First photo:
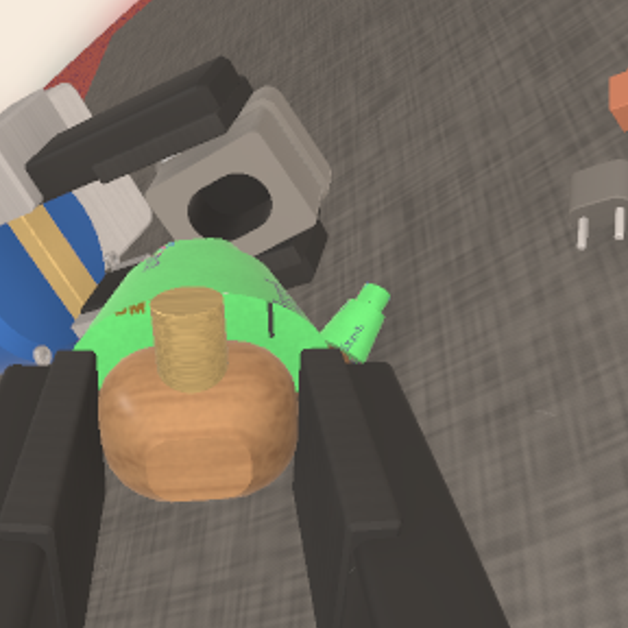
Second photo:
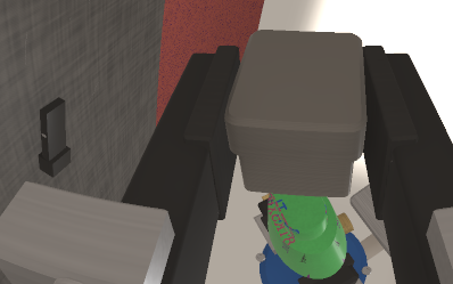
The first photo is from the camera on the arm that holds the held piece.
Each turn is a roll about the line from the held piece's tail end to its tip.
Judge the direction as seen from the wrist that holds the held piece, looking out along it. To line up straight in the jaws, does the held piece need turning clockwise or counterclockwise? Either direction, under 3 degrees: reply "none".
clockwise
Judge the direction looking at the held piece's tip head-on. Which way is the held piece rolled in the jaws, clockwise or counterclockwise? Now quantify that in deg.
4 degrees clockwise
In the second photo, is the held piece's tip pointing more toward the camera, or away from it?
toward
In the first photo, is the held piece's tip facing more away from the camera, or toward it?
away
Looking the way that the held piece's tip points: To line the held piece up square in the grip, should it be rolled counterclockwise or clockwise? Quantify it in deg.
4 degrees clockwise
